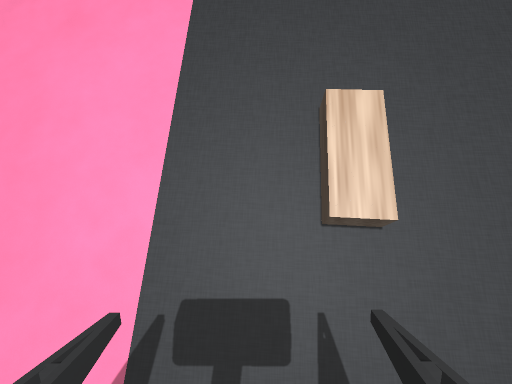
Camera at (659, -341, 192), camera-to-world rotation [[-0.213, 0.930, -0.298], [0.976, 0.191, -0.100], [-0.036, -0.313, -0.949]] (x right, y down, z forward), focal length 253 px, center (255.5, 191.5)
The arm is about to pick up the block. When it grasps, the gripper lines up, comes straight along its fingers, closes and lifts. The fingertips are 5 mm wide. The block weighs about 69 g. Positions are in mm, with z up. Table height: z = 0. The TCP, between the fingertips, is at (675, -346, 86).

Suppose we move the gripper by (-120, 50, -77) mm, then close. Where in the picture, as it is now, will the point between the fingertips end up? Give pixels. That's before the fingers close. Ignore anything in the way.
(348, 153)

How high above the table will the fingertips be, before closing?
9 mm

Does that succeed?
Yes
